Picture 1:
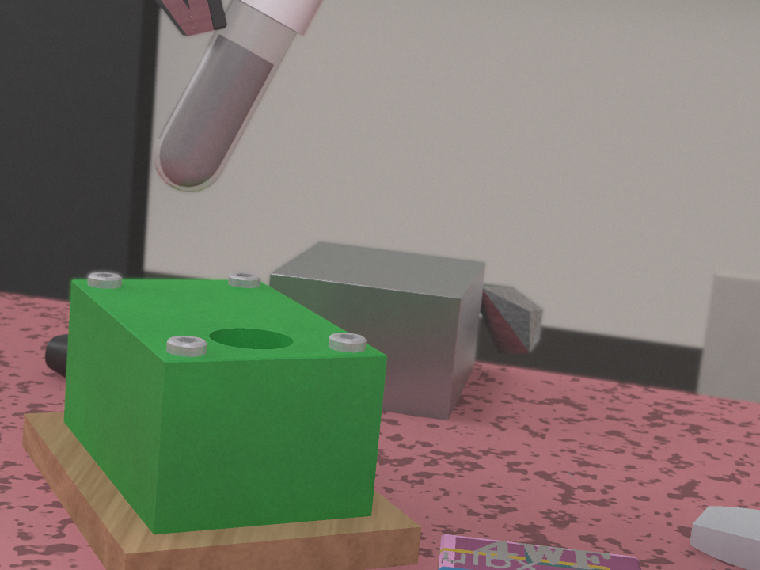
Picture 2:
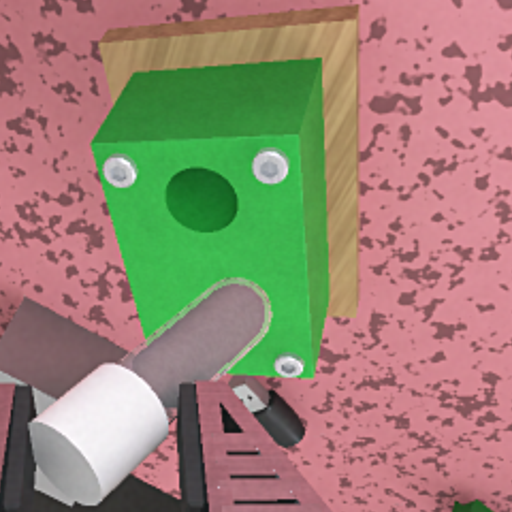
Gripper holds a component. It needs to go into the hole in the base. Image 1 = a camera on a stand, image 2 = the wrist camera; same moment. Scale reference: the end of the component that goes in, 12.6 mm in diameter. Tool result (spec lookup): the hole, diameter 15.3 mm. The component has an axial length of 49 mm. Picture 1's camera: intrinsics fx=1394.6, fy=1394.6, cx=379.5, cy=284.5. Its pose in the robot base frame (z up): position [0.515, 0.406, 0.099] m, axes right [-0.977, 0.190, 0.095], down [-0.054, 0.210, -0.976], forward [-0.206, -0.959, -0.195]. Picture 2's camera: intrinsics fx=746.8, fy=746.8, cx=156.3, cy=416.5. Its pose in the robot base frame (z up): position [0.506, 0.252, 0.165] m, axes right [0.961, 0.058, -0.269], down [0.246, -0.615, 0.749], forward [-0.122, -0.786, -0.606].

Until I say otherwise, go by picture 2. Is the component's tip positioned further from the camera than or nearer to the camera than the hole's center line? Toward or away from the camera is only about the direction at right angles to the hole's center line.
Nearer
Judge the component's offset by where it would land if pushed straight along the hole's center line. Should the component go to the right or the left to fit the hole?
It should go to the left.
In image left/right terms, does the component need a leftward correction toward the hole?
Yes
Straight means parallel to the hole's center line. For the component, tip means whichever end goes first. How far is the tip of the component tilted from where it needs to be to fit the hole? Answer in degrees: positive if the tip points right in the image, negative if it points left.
+24°
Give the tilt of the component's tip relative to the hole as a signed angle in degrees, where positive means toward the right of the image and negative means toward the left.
+24°
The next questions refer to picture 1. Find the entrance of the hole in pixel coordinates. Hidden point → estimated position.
[251, 338]
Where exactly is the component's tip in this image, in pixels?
[173, 187]
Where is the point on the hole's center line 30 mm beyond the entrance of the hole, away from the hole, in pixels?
[264, 174]
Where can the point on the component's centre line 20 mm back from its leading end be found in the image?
[227, 85]
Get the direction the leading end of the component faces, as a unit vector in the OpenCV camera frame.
[-0.48, 0.87, 0.11]
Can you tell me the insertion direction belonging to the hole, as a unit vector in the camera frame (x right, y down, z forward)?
[-0.10, 0.98, 0.19]
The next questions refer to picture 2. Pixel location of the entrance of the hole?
[201, 201]
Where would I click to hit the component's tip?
[254, 296]
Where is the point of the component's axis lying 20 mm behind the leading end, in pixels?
[185, 357]
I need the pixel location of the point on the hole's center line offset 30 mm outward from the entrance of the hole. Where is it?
[162, 297]
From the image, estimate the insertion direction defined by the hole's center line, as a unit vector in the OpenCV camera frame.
[0.27, -0.75, 0.61]
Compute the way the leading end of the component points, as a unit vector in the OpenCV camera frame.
[0.63, -0.58, 0.52]
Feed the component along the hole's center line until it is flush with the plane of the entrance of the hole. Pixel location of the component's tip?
[280, 208]
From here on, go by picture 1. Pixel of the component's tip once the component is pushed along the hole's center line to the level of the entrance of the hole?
[163, 337]
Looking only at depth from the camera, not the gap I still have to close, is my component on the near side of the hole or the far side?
It's on the near side.
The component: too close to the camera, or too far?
Too close
